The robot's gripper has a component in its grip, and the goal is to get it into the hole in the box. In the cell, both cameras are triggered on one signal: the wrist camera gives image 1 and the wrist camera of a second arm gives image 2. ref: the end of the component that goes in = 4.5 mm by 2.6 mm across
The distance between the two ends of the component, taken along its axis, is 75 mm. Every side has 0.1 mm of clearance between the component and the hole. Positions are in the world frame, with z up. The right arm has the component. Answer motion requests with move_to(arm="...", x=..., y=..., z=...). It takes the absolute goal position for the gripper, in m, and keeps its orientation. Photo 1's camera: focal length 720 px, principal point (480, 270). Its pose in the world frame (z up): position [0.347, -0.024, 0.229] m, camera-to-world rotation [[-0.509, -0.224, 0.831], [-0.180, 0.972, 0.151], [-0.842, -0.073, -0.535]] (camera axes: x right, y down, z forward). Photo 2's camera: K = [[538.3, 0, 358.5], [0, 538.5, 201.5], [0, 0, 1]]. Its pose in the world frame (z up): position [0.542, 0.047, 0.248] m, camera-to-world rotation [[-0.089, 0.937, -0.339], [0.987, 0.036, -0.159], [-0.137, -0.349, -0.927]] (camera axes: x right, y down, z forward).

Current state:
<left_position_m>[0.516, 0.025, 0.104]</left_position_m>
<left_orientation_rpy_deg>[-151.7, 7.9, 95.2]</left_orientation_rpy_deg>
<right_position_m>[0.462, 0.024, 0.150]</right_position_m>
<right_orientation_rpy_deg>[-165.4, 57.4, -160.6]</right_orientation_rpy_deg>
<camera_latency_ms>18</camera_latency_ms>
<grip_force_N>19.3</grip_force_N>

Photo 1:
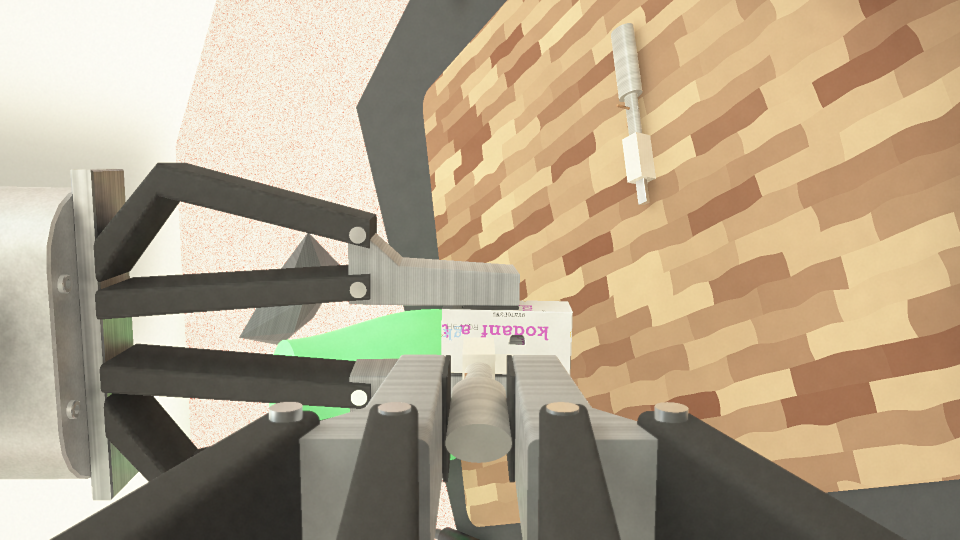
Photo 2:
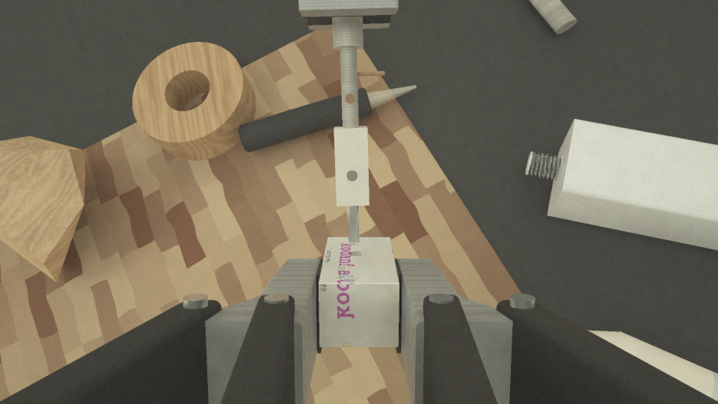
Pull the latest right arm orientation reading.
[-165.4, 57.4, -160.6]
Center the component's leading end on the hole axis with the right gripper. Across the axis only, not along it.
move_to(arm="right", x=0.456, y=0.023, z=0.141)
